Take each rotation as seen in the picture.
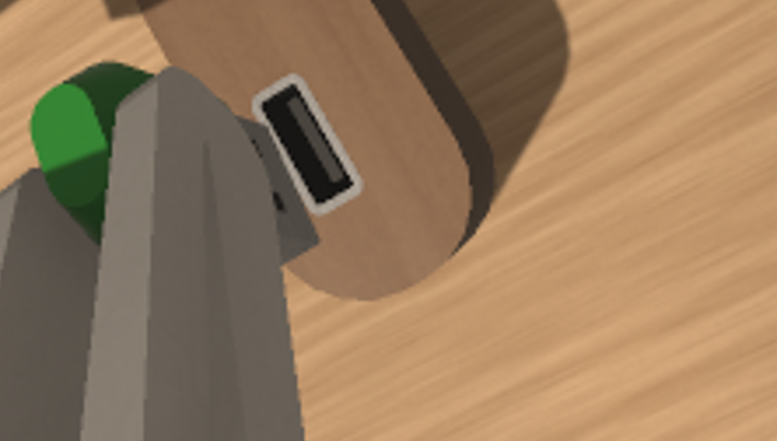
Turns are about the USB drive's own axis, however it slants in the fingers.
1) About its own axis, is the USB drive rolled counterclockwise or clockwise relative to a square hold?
Clockwise
